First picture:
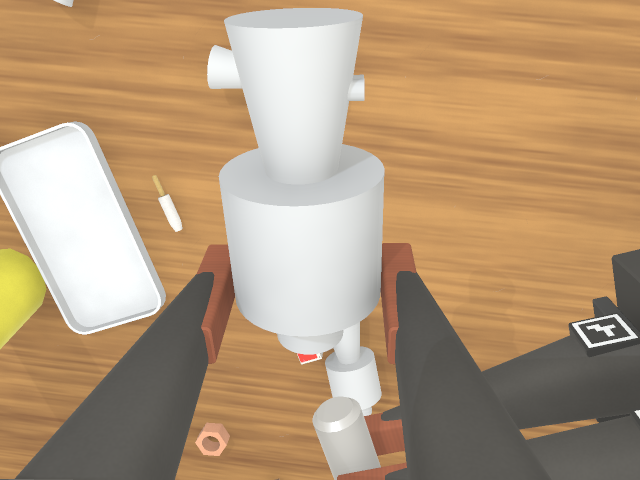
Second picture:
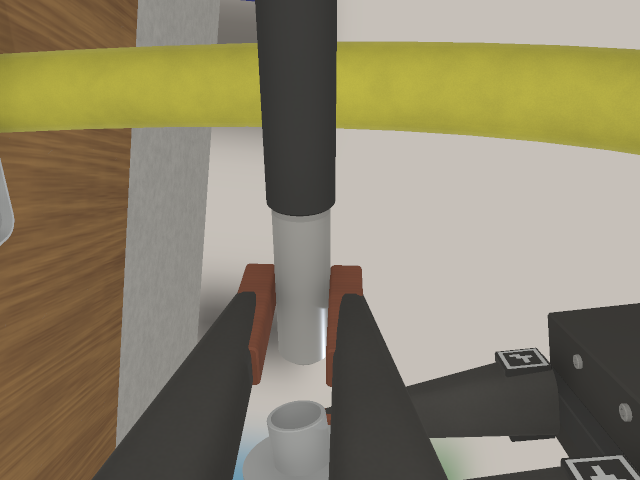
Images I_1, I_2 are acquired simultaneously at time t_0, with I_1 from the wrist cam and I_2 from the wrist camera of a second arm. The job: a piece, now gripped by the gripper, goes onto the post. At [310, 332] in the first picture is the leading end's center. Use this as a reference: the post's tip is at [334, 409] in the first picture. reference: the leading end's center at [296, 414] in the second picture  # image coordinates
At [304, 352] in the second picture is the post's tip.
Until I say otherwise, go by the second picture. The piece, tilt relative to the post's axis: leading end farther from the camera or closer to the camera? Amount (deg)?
16° farther
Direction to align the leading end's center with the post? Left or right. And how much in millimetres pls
3.3 mm right
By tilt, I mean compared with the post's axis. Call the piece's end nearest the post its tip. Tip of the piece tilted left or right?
Left
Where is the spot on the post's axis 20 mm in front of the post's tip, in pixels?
[305, 400]
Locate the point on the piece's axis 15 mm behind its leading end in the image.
[302, 454]
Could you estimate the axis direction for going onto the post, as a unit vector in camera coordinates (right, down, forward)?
[0.00, -0.88, -0.47]
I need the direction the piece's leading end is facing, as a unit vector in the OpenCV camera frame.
[-0.14, -0.97, -0.21]
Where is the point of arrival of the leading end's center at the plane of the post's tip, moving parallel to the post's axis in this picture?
[293, 352]
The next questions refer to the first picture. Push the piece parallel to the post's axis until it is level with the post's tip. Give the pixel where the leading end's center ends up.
[335, 402]
